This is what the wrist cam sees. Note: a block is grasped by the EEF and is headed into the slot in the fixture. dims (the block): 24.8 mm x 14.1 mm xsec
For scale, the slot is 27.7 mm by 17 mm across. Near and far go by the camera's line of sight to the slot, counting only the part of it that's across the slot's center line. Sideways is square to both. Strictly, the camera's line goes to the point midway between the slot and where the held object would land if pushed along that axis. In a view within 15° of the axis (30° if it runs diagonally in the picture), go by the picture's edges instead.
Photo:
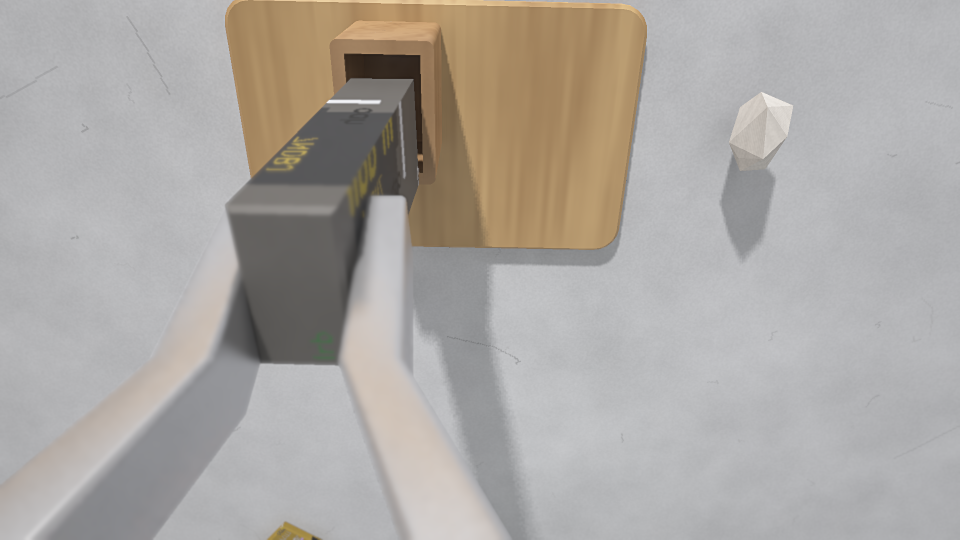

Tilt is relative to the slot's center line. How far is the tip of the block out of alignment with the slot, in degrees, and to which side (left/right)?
2 degrees, right
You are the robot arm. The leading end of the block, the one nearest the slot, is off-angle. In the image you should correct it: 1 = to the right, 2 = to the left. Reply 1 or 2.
2
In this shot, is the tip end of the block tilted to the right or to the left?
It's tilted to the right.
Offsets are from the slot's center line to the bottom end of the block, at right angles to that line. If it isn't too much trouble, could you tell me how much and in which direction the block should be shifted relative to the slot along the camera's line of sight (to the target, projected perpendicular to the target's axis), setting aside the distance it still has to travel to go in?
2.9 mm toward the camera
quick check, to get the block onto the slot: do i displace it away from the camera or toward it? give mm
toward the camera, 2.9 mm
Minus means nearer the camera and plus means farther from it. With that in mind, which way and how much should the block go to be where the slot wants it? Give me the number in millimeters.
-2.9 mm
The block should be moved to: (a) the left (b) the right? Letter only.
a
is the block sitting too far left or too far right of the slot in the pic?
too far right
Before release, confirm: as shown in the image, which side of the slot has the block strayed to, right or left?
Right
